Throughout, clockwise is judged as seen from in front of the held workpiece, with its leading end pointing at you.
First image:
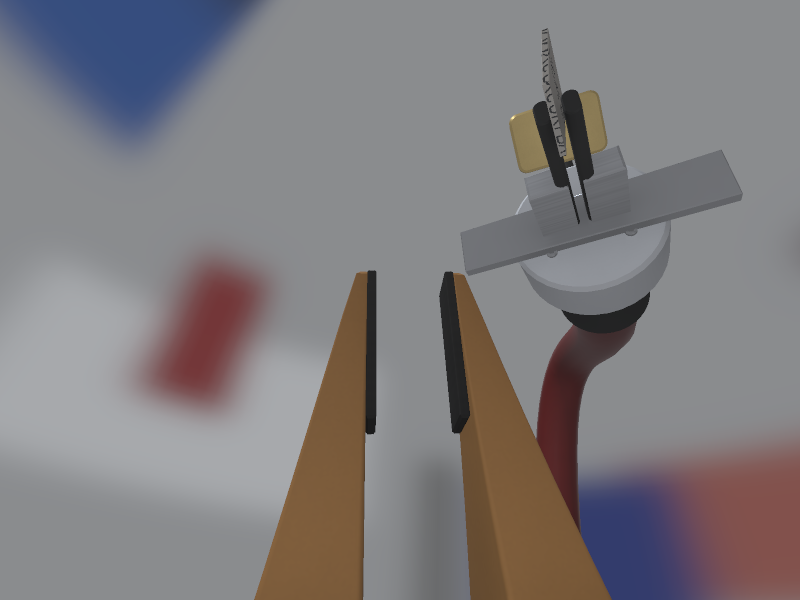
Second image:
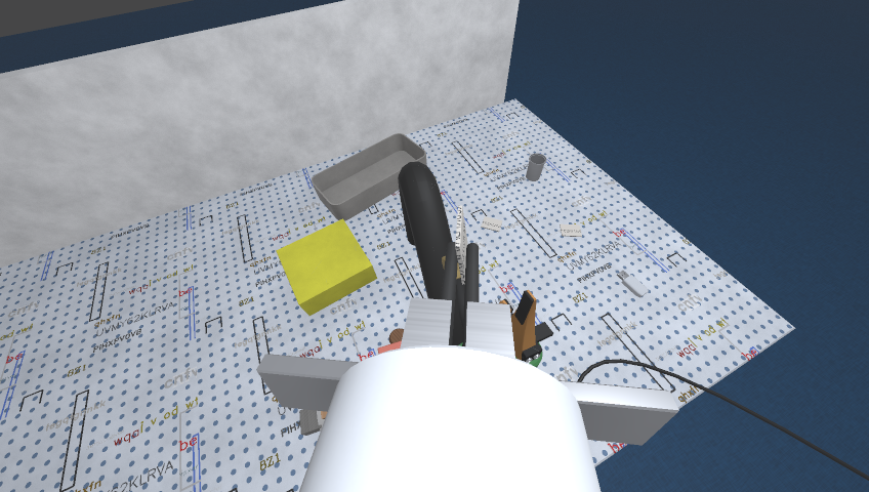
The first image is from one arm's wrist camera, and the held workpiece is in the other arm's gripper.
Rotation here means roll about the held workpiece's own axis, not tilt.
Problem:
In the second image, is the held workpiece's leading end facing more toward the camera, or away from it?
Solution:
away

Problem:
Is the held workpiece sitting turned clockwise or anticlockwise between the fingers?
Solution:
clockwise

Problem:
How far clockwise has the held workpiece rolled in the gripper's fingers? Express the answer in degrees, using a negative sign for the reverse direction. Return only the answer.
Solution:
9
